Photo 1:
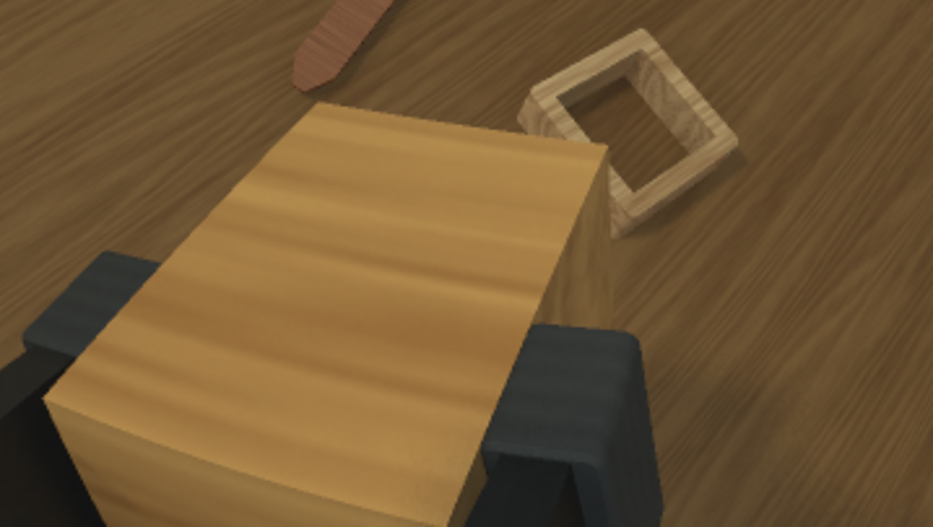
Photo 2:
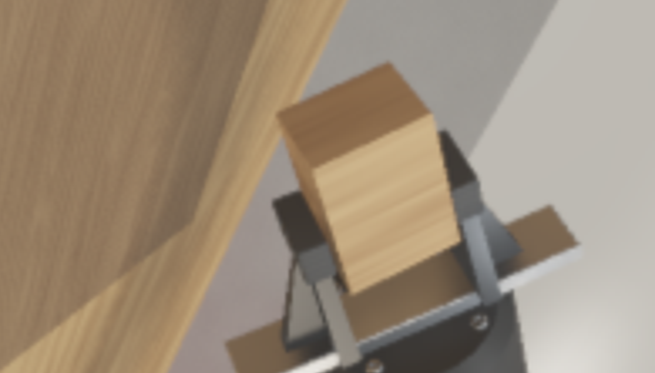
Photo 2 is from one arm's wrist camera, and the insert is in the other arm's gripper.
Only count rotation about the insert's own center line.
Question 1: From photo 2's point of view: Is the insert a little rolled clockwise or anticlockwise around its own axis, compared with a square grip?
Anticlockwise
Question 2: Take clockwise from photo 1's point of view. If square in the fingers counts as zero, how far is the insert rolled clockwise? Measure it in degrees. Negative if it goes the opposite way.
4
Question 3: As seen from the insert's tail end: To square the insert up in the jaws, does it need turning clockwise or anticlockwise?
Anticlockwise
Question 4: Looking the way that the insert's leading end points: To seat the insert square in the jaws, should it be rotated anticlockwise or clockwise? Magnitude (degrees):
4° anticlockwise
